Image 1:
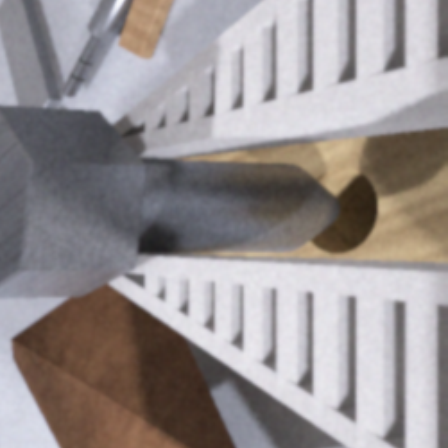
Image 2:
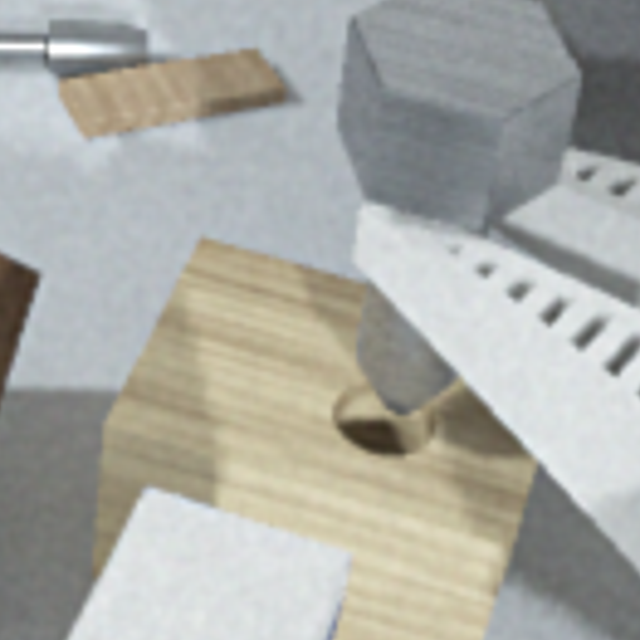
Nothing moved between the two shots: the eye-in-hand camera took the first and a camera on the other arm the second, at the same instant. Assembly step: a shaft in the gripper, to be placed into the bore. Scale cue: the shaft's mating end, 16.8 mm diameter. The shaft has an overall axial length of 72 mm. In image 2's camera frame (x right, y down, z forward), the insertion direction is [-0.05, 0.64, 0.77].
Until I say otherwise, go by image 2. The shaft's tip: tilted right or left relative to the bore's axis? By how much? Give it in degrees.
right, 2°

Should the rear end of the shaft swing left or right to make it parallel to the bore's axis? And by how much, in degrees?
right, 2°

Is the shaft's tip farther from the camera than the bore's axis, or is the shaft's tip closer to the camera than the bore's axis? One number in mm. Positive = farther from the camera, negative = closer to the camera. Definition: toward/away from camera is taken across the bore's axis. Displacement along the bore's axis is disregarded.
-1.0

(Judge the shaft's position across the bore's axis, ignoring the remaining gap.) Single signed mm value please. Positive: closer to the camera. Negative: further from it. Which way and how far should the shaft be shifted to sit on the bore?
-1.0

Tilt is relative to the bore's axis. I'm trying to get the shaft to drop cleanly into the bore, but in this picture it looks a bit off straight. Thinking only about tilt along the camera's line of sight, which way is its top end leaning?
Toward the camera

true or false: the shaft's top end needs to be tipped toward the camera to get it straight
false

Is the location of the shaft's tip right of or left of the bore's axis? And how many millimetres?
right, 2.0 mm

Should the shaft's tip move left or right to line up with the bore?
left

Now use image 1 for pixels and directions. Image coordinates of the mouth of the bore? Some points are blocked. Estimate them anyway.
[338, 210]

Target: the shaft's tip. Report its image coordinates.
[325, 208]

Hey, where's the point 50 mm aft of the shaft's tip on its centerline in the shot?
[100, 205]

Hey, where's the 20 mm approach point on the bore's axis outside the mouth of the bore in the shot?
[256, 202]

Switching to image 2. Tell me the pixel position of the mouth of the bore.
[384, 418]

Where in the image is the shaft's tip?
[401, 400]

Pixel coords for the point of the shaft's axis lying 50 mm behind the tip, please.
[444, 165]

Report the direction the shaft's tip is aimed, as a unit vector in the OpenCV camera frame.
[0.00, 0.60, 0.80]

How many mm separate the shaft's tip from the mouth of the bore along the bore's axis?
5.7 mm

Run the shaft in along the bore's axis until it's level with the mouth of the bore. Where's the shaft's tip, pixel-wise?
[395, 425]

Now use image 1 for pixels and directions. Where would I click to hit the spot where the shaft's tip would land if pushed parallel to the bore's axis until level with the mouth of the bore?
[347, 210]

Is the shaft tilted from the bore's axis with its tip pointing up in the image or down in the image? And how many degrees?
up, 4°

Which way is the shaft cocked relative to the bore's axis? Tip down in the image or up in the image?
up

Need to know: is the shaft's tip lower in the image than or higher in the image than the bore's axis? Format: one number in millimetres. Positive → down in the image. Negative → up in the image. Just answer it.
-0.2
